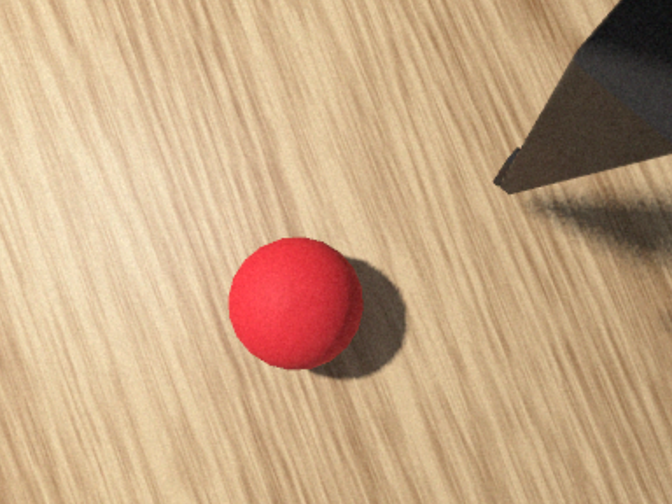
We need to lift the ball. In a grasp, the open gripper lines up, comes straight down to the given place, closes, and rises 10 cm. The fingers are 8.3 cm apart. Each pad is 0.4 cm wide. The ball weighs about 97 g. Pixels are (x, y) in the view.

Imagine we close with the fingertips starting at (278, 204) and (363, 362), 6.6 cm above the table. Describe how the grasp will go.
The fingers miss it, and close on air.
